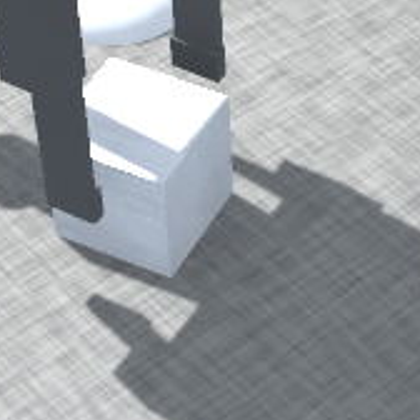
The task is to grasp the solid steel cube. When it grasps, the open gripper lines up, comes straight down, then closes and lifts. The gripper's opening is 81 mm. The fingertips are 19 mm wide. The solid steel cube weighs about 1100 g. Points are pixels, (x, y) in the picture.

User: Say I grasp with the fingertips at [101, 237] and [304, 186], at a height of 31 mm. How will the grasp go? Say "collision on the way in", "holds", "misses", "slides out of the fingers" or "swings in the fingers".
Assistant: slides out of the fingers
